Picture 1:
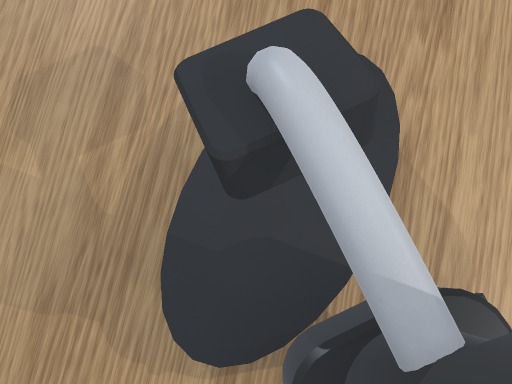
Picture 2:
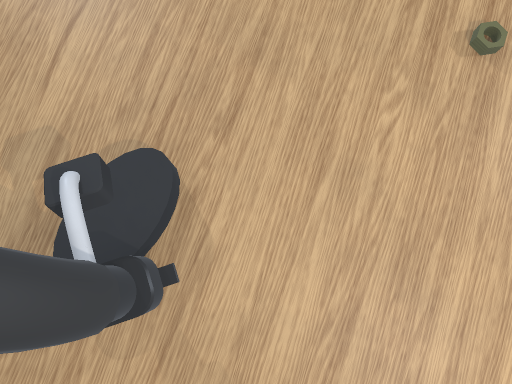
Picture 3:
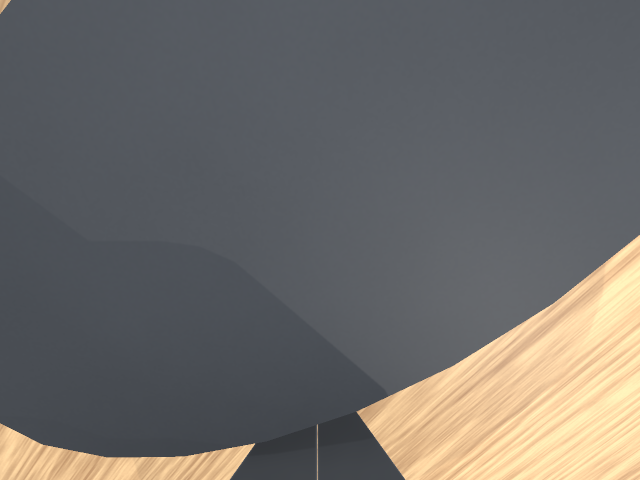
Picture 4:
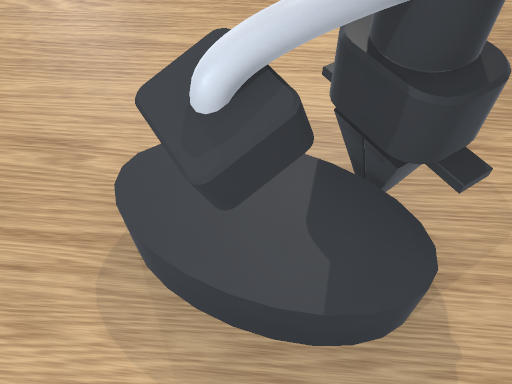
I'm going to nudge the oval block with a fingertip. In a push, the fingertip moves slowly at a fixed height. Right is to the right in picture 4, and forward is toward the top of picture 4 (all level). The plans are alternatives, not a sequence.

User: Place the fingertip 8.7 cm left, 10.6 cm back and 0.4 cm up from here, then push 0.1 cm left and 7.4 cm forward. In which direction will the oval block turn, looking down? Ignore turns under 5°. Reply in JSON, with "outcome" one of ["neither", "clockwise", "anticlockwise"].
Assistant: {"outcome": "clockwise"}

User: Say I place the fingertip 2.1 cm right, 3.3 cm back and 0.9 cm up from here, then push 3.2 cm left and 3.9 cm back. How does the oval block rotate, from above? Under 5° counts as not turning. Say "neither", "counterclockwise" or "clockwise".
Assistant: clockwise
